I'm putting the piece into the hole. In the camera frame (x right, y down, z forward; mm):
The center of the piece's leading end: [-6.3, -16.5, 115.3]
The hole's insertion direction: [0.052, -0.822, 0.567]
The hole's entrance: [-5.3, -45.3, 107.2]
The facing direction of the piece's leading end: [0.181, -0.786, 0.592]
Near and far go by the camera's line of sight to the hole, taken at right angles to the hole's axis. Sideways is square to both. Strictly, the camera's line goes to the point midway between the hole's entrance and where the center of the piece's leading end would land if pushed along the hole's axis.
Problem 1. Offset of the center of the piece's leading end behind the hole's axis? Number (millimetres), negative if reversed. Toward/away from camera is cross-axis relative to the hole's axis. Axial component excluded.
22.9
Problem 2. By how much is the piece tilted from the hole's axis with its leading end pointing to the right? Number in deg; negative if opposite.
8
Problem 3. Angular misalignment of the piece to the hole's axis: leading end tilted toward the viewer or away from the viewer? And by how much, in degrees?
away, 1°
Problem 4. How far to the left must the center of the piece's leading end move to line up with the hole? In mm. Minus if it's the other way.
3.1
